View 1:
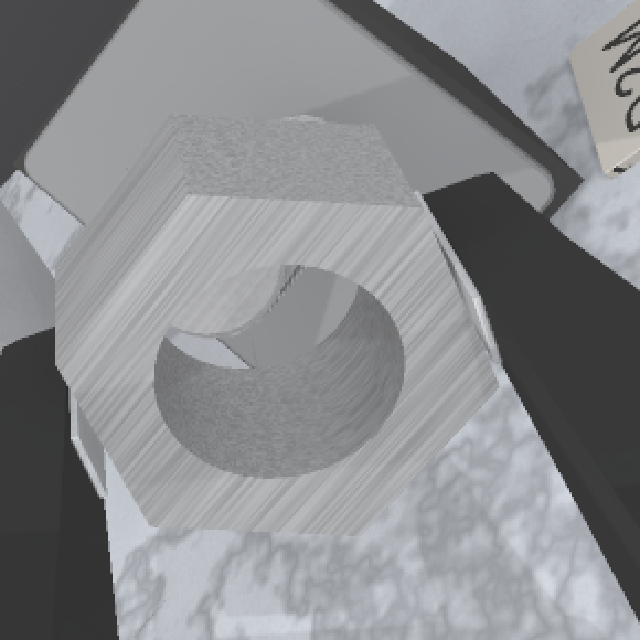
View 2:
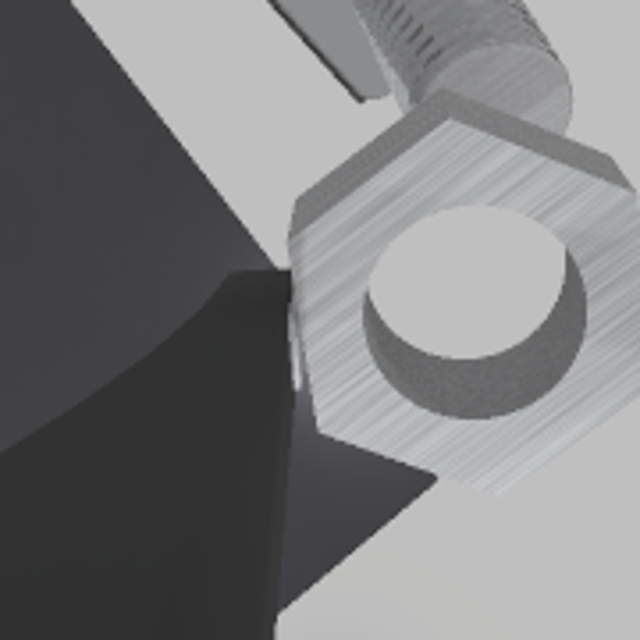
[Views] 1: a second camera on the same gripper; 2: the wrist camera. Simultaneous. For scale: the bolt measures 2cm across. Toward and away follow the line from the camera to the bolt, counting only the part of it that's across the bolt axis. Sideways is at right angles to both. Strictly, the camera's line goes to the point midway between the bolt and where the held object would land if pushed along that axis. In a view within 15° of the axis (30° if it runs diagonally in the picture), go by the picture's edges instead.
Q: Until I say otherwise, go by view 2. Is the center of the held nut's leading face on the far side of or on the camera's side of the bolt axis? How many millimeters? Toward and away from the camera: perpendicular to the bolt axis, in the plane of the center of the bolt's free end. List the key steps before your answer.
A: View 2: leading end at (465, 263), bolt at (497, 117)
View 1: leading end at (250, 275), bolt at (201, 256)
Let g be the gap along the axis, d the offset away from view 2's camera, and s the offset to the right in view 2
s ≈ -10.3 mm
In view 2 it looks 11.5 mm out along the axis: 0.6 g + 0.8 d + 0.04 s = 11.5
In view 1 it looks 4.2 mm across the axis (down is positive): -1.0 d + 0.01 s = 4.2
Solving: g = 25.6 mm, d = -4.3 mm
Answer: 4.3 mm to the camera's side
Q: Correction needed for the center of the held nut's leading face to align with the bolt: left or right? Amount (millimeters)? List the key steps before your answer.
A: Leading end at (465, 263), bolt at (497, 117)
Gap along the axis ≈ 25.3 mm
Pushed straight on, it lands at (404, 130)
Its miss has a component of 88.8 px left
Scale that way ≈ 8.64 px/mm
Offset = 88.8 / 8.64 = 10.3 mm
Answer: 10.3 mm right
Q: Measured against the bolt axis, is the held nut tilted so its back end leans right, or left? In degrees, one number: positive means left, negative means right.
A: +2
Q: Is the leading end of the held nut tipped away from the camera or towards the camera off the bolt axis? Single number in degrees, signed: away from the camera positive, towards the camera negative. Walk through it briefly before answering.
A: If it were straight, the held nut would be seen about 42° from end-on
It's seen about 16° from end-on
Its back end leans 42 - 16 = 26° towards the camera, so its leading end points away from the camera
Answer: +26
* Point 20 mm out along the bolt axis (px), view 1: (156, 292)
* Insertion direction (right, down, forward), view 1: [0.32, -0.10, 0.94]
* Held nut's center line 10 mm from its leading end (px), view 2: (471, 292)
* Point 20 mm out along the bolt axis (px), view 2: (551, 217)
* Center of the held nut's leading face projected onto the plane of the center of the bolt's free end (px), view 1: (294, 230)
